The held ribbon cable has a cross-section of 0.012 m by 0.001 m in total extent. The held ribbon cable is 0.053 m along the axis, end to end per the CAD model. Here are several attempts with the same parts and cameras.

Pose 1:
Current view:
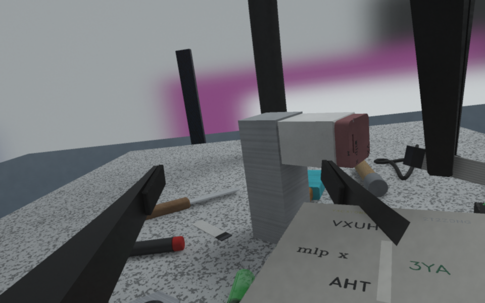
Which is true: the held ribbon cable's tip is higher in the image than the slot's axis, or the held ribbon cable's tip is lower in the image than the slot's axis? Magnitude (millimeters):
lower, 4.9 mm
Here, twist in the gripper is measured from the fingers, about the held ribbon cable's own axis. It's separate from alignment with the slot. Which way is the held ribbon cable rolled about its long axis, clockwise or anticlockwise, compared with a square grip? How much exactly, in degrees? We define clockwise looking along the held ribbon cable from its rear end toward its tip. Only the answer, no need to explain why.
0°
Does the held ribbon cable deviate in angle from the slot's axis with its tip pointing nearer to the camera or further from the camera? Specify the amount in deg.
0°
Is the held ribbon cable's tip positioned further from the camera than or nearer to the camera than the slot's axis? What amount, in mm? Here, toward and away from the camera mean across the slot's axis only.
further, 2.5 mm
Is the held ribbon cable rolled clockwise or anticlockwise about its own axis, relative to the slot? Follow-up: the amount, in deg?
0°

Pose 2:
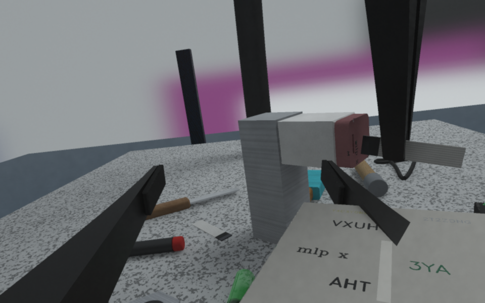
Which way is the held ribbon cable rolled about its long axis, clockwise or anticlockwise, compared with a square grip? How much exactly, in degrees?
clockwise, 1°
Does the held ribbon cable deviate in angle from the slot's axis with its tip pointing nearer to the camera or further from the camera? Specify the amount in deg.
nearer, 15°
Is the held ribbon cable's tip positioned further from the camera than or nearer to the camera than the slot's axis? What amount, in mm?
nearer, 3.8 mm
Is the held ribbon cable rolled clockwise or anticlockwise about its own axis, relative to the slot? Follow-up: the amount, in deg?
0°

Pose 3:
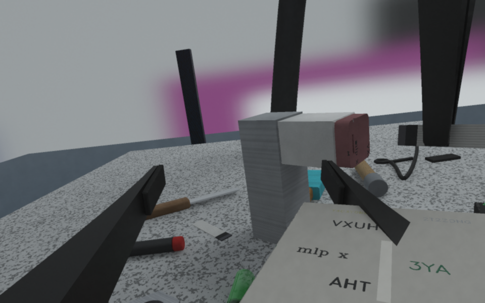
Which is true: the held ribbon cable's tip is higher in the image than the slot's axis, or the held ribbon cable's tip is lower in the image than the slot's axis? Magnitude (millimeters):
higher, 6.4 mm
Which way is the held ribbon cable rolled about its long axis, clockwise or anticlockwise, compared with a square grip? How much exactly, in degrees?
0°
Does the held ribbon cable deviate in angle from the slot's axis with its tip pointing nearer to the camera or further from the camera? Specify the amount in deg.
further, 3°
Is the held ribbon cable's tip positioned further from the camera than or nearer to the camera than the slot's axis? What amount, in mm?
nearer, 1.9 mm
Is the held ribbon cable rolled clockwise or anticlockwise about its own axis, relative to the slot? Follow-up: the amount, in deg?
clockwise, 17°

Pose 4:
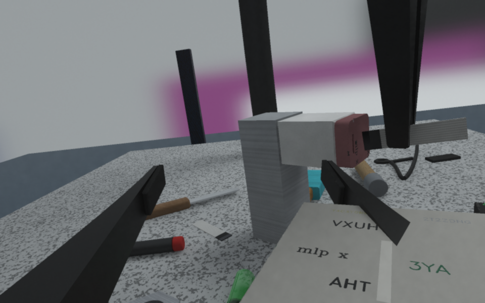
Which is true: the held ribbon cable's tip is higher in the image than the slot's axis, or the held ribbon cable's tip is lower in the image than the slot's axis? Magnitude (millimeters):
higher, 2.2 mm
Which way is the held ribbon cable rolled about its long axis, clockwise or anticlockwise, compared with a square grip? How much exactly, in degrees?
anticlockwise, 1°
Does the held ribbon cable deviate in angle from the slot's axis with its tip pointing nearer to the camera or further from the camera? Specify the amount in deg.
nearer, 13°
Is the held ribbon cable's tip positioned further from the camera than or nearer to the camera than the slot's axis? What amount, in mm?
nearer, 4.5 mm
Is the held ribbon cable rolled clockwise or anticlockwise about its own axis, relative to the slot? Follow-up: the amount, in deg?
0°

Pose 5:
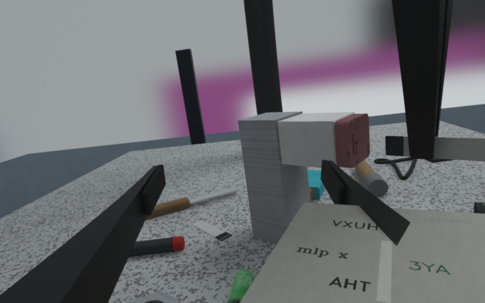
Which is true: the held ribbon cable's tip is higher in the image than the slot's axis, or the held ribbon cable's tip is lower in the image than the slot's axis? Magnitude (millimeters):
0.0 mm
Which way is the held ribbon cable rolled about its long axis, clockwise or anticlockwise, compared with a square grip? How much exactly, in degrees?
0°
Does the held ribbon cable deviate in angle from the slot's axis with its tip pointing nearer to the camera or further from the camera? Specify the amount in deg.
0°
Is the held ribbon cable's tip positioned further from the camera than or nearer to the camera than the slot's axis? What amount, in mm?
0.0 mm
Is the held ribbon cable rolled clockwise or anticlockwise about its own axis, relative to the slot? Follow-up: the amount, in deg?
0°

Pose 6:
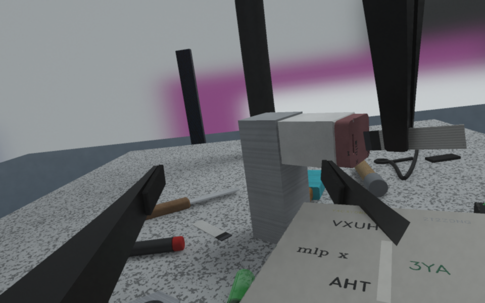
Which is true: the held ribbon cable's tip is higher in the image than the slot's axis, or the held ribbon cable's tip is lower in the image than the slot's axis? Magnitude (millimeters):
higher, 2.3 mm
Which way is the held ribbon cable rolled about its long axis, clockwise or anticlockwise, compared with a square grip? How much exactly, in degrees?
clockwise, 1°
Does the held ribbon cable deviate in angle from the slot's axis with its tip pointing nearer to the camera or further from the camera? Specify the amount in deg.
further, 12°
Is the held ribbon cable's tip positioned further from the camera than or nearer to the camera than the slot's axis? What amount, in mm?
nearer, 4.5 mm
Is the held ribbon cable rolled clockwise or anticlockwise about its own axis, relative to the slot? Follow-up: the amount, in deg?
0°

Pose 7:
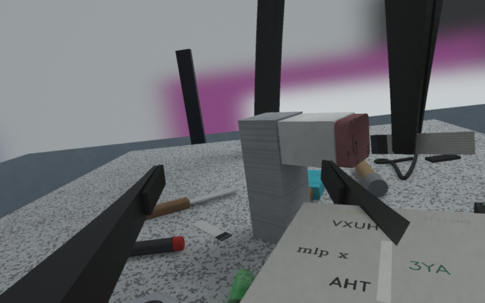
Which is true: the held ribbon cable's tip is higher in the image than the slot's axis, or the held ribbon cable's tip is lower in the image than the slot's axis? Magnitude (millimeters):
higher, 0.2 mm
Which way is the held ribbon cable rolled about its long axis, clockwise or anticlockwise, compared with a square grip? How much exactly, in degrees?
anticlockwise, 8°
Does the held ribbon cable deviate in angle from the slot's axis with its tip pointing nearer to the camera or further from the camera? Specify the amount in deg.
further, 4°
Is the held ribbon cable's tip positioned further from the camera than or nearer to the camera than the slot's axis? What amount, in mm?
further, 2.2 mm
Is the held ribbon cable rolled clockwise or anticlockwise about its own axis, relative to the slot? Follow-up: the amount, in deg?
clockwise, 5°

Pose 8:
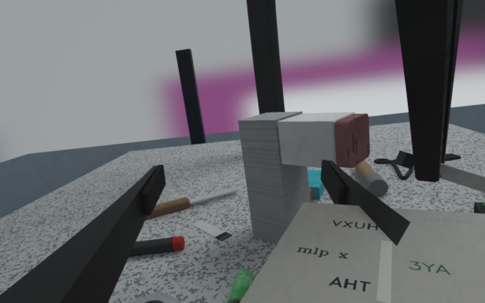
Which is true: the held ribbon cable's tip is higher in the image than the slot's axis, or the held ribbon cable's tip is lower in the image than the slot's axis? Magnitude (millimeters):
lower, 6.6 mm
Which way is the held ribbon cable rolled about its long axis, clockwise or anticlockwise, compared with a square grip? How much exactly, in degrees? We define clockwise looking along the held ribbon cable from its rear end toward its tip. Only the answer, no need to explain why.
anticlockwise, 28°
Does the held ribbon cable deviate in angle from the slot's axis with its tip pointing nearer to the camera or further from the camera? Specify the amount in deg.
nearer, 17°
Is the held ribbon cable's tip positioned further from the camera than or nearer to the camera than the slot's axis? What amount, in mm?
further, 1.7 mm
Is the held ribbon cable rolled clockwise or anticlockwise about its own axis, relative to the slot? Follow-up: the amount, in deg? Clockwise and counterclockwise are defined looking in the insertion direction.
anticlockwise, 30°
